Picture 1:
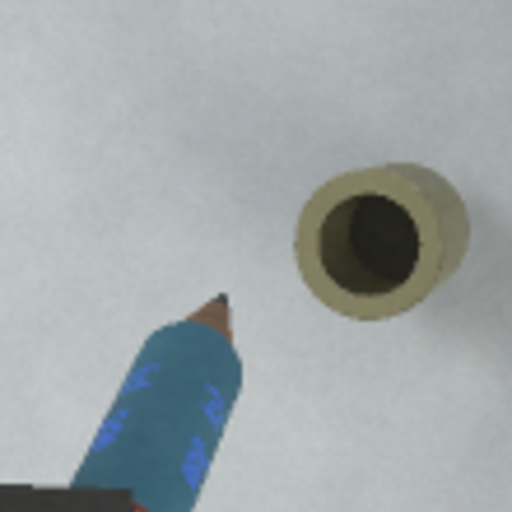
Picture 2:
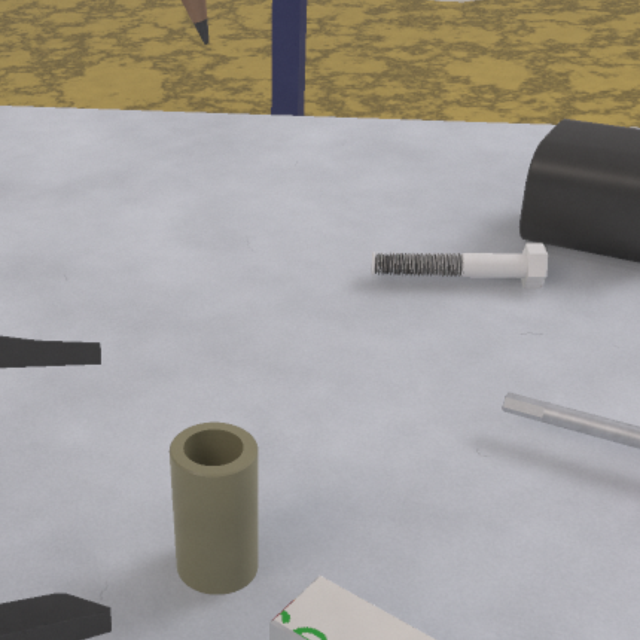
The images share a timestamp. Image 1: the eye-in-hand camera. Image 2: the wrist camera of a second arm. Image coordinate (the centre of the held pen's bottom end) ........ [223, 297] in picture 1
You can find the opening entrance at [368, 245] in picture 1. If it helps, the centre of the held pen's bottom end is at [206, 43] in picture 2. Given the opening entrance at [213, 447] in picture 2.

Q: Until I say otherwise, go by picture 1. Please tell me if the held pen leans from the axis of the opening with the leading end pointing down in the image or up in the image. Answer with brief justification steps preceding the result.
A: Leading end at [223, 297]
30 mm back along its center line: [150, 458]
If it were straight, that would be at [130, 337]
The difference has a component of 122.5 px down in the image
At about 14.62 px/mm, that's 122.5 / 14.62 = 8.4 mm
Its rear end leans asin(8.4 / 30) = 16° that way, so its leading end points up in the image
Answer: Up
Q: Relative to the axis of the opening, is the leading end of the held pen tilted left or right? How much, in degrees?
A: Left, 2°
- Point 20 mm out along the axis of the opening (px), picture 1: [344, 256]
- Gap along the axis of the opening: 82.8 mm
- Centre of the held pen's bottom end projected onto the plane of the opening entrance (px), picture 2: [218, 447]
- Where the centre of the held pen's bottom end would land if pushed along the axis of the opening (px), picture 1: [365, 237]
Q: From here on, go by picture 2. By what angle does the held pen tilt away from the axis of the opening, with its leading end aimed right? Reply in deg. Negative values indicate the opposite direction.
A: 15
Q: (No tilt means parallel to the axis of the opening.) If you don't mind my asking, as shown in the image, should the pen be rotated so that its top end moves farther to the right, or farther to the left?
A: Its top end should move 15° farther to the right.
